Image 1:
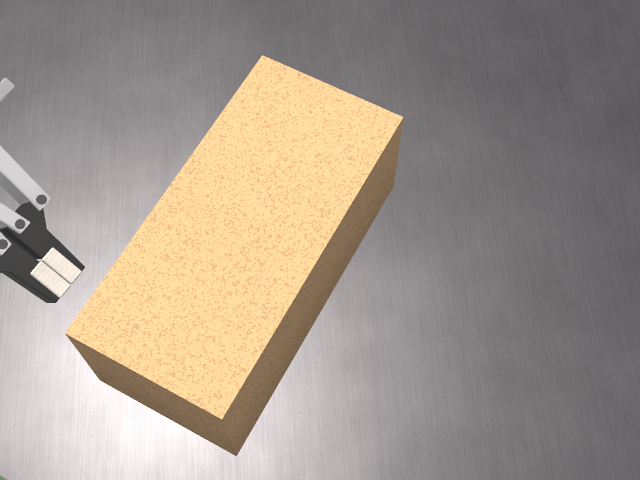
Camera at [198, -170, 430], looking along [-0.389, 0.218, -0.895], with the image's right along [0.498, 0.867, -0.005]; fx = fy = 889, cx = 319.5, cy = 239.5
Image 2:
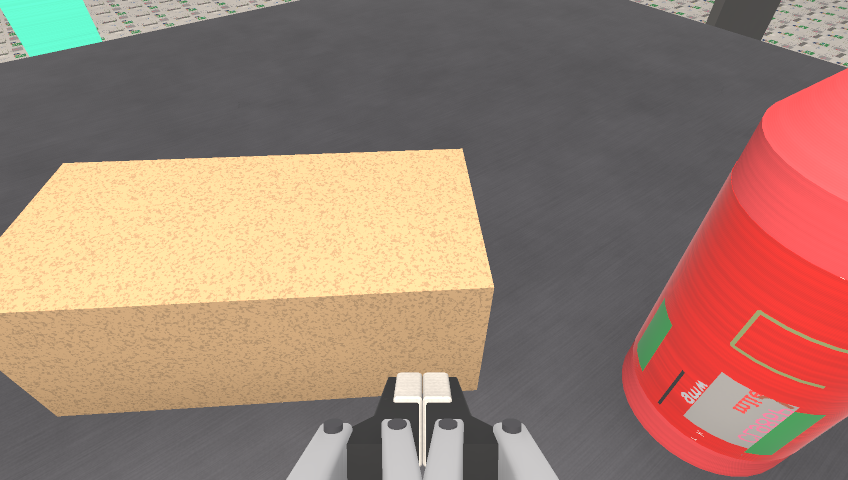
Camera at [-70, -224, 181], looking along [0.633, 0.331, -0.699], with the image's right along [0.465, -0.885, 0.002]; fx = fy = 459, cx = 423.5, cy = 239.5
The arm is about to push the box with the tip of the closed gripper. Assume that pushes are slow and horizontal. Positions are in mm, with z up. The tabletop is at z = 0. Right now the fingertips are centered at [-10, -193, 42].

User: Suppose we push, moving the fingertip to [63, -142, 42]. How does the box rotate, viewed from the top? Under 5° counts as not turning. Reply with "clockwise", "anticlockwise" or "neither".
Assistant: anticlockwise

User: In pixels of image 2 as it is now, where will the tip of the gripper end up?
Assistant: [399, 216]

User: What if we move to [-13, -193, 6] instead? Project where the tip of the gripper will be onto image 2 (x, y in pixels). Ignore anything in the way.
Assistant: [419, 456]

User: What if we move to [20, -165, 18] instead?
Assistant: [398, 339]
